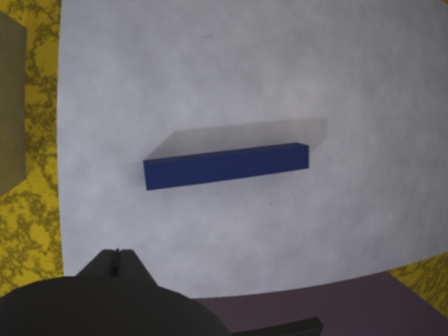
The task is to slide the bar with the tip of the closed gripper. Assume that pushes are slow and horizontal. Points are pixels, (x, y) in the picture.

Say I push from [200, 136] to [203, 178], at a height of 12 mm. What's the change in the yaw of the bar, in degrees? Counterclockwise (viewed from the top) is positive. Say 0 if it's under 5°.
19
